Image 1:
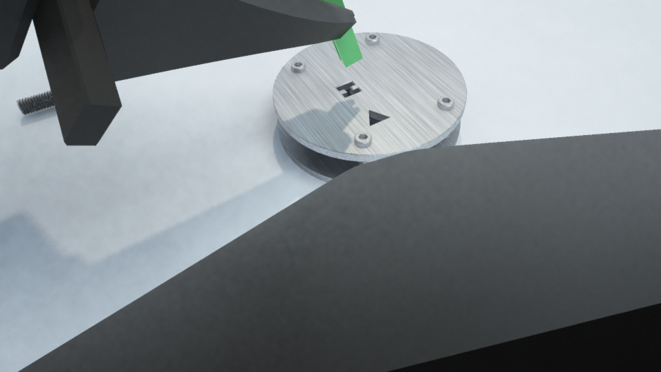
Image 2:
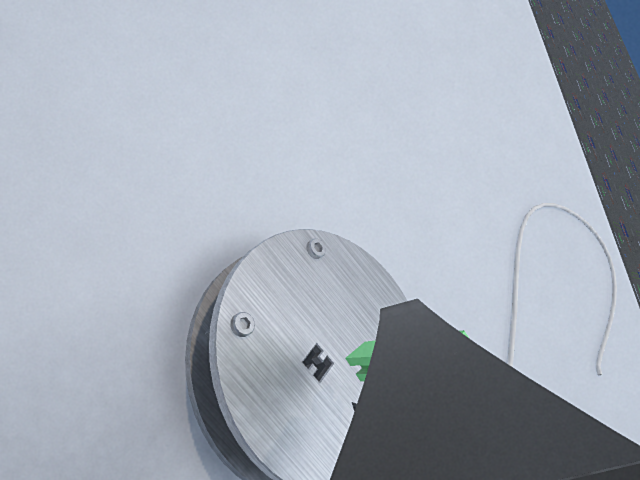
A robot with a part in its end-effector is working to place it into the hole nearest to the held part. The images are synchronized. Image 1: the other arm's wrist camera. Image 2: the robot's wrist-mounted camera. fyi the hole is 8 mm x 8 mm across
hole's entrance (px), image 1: [348, 88]
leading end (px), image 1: [350, 58]
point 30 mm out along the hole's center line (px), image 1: [347, 26]
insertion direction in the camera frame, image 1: [0.05, 0.64, 0.77]
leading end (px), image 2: [362, 361]
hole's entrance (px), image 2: [318, 362]
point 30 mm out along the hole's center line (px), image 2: [385, 341]
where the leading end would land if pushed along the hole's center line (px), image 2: [324, 372]
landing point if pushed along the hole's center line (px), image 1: [351, 93]
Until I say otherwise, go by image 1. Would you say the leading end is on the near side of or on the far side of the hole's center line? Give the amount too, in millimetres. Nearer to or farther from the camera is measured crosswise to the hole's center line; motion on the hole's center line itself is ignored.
near side, 3.3 mm
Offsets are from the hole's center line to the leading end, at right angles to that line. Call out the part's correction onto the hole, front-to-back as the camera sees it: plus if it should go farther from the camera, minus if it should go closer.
+3.3 mm
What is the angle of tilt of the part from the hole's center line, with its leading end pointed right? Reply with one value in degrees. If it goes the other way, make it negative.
15.8
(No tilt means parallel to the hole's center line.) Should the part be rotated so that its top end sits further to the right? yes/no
yes
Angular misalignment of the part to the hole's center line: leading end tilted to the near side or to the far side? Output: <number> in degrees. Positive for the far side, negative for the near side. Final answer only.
6.3
